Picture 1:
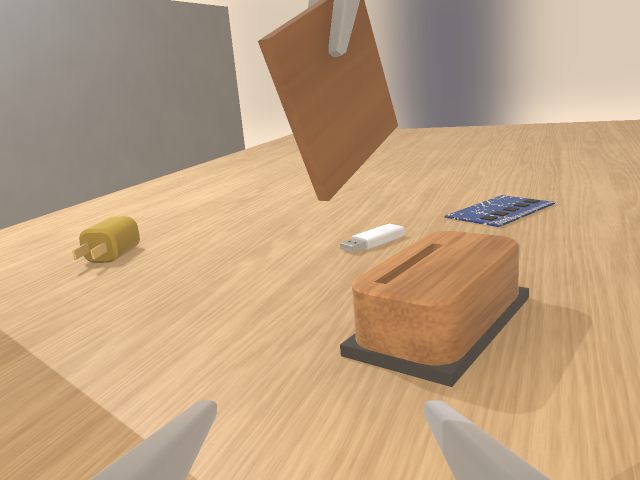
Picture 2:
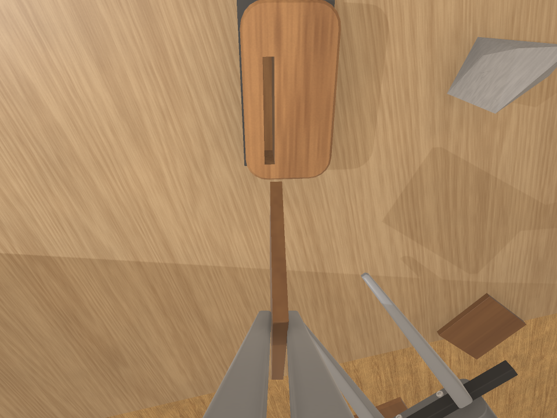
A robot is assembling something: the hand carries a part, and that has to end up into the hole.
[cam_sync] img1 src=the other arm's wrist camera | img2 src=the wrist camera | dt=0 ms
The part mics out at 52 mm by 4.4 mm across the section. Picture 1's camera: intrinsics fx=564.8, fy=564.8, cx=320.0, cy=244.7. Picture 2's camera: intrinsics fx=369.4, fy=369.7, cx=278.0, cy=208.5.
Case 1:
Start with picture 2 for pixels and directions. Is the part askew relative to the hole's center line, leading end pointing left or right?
Right
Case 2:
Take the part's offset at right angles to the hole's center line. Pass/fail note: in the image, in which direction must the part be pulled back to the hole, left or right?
Right
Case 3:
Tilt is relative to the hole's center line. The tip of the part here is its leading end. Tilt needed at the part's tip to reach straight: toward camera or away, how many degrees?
Away, 20°
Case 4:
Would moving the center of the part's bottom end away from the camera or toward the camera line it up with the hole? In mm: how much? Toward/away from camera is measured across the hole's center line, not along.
Toward, 33.3 mm
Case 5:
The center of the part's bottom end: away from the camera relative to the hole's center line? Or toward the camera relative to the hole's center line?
Away
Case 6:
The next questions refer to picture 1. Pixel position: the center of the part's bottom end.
[361, 160]
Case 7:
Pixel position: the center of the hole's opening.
[411, 261]
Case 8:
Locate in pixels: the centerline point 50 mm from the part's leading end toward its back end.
[316, 20]
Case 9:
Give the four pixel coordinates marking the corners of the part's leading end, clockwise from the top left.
[388, 126], [398, 126], [329, 201], [318, 201]
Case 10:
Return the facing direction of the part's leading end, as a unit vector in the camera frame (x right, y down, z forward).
[0.32, 0.79, 0.52]
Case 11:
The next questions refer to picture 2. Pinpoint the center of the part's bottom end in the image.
[275, 224]
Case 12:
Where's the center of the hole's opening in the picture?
[269, 114]
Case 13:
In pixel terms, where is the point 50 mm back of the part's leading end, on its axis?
[278, 343]
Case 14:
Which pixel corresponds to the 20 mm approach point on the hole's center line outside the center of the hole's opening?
[271, 126]
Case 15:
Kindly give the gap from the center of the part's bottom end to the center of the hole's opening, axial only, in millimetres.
49.5 mm
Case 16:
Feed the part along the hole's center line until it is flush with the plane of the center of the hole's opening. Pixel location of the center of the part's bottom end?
[268, 176]
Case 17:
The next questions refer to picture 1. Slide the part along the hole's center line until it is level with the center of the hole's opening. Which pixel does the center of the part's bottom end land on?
[369, 289]
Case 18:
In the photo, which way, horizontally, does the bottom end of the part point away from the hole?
Right
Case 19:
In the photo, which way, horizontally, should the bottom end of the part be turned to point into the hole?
Left
